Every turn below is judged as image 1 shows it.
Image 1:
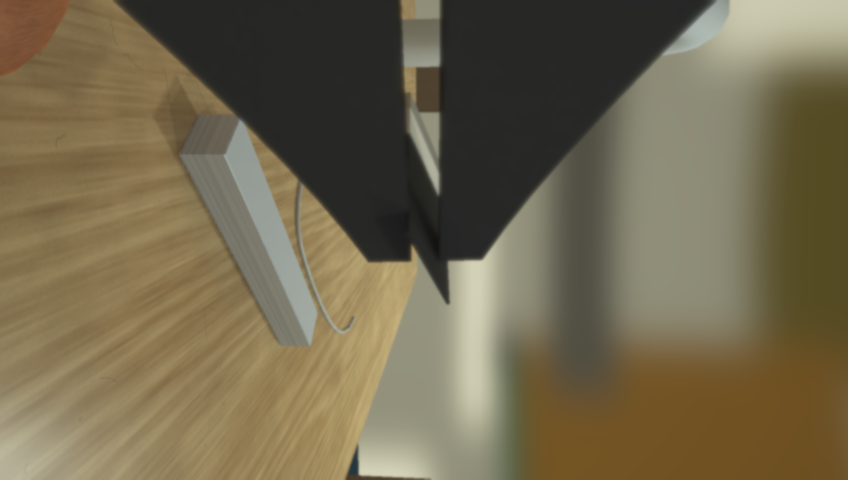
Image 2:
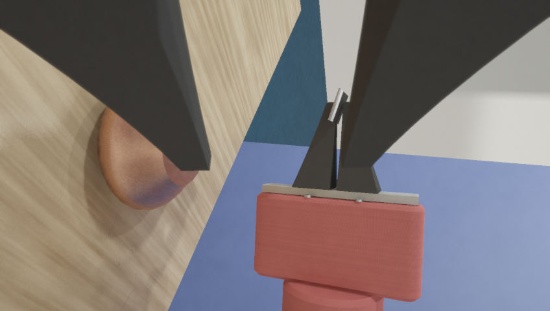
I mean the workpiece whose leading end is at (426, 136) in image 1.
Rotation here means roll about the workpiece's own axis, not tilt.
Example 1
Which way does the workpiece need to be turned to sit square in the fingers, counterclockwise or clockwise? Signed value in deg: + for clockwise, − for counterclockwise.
17
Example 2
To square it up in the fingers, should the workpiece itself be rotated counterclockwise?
No
